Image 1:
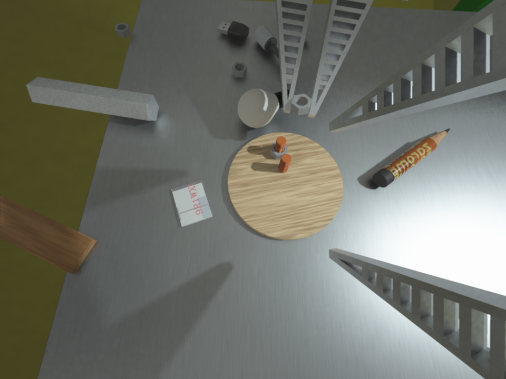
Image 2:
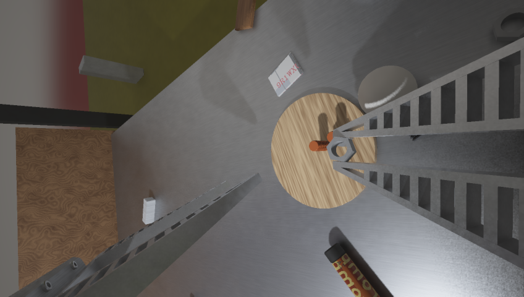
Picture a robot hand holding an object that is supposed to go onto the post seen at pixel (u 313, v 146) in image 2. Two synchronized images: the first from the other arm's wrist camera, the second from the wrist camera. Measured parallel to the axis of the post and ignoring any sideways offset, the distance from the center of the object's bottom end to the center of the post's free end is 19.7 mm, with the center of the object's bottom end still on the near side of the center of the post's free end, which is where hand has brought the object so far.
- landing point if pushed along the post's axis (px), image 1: [294, 124]
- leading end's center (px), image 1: [300, 108]
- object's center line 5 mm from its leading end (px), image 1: [301, 103]
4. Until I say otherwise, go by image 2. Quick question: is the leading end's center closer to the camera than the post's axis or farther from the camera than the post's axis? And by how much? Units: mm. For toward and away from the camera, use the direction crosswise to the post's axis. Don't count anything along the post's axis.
closer, 30.9 mm
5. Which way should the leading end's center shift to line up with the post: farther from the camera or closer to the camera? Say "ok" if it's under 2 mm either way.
farther
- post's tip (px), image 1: [286, 157]
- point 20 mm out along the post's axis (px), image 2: [297, 146]
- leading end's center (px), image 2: [343, 149]
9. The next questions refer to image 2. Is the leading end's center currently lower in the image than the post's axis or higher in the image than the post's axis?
lower
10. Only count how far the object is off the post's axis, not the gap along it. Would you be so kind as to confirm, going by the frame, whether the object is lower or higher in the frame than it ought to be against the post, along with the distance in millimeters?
Lower, 3.0 mm
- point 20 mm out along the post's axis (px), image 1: [291, 143]
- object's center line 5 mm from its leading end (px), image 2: [340, 149]
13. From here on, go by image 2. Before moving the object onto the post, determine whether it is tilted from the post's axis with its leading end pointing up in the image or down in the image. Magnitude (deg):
down, 6°
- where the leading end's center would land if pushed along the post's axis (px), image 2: [356, 149]
